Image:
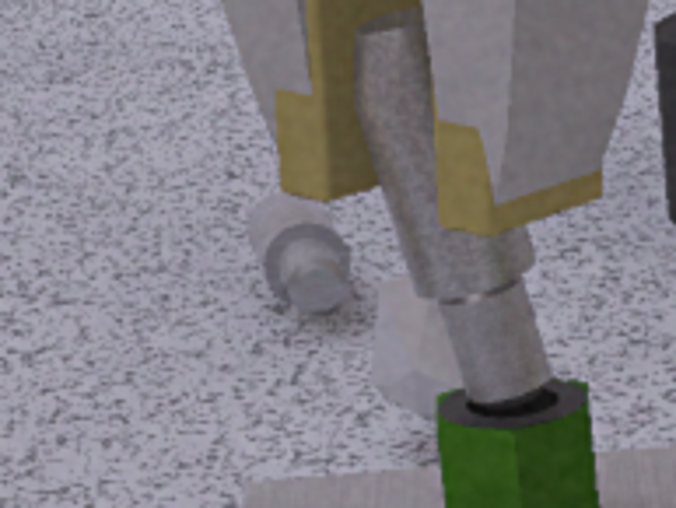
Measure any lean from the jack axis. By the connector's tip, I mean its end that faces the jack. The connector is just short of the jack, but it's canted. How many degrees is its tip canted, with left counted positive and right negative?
-11°
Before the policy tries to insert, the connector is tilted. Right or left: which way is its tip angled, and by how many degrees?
Right, 11 degrees
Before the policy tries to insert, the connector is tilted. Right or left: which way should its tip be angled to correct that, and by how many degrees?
Left, 11 degrees
